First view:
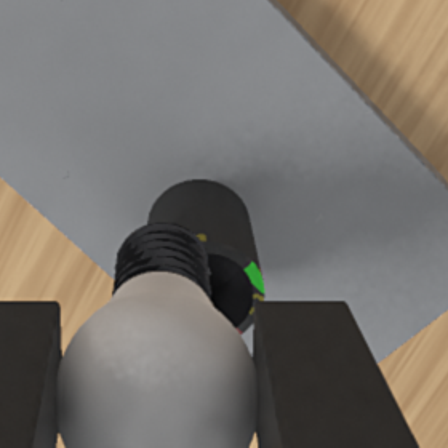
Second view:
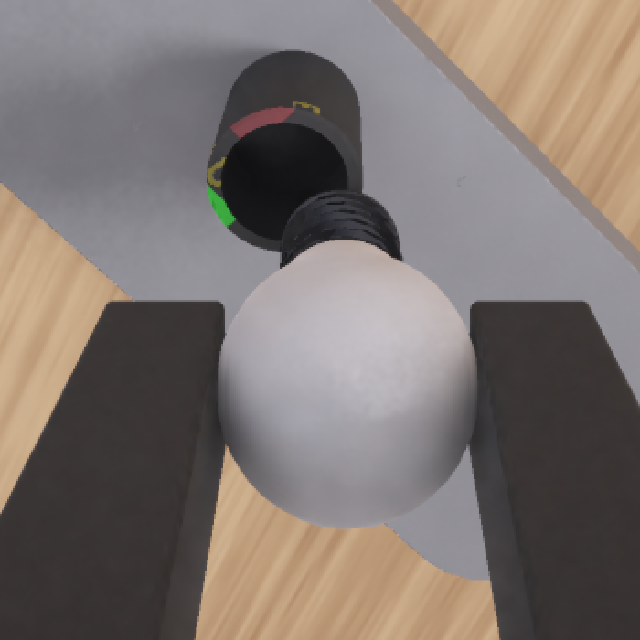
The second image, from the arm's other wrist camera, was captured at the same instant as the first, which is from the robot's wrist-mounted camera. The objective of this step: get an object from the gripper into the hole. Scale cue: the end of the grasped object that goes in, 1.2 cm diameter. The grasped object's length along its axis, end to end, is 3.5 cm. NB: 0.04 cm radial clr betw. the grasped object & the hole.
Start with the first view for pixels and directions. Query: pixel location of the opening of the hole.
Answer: (205, 296)
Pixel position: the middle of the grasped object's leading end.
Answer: (162, 261)
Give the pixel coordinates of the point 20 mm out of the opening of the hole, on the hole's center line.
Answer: (214, 398)
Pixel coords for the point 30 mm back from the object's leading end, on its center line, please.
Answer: (155, 431)
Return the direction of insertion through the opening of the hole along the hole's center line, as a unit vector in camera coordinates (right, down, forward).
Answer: [0.00, -0.30, 0.95]
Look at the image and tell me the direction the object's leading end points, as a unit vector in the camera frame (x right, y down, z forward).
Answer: [0.03, -0.32, 0.95]
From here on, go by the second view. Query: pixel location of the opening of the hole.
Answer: (284, 182)
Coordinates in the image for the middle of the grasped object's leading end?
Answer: (340, 242)
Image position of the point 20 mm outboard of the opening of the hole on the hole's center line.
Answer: (271, 283)
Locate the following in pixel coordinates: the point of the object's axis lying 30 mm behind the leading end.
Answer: (349, 422)
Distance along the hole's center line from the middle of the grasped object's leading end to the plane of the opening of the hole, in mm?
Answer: 1.2 mm
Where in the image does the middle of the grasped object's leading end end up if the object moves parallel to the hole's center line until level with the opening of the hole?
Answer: (340, 236)
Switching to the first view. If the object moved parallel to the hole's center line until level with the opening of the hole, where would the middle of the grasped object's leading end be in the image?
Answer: (162, 256)
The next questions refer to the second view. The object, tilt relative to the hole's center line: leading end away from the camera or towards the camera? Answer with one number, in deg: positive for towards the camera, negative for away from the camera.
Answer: -1
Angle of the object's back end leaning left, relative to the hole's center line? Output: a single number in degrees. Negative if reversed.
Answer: -1
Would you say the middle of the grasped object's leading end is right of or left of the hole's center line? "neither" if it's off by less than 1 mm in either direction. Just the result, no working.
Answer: Right
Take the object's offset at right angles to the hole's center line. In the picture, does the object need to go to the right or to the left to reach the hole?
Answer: It needs to go to the left.
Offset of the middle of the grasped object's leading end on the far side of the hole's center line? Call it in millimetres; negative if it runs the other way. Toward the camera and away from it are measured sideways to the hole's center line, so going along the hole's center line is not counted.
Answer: +5.5
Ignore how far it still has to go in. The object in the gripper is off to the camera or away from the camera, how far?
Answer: Away from the camera, 5.5 mm.
